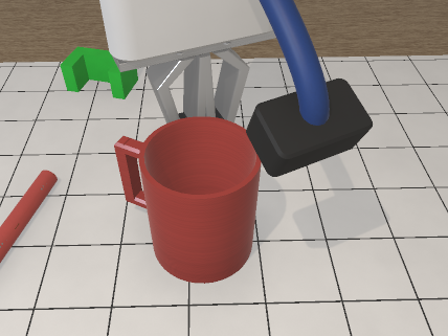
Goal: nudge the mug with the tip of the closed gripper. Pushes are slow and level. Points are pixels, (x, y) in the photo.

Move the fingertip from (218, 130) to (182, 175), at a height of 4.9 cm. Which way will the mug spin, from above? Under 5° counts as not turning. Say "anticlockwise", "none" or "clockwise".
anticlockwise
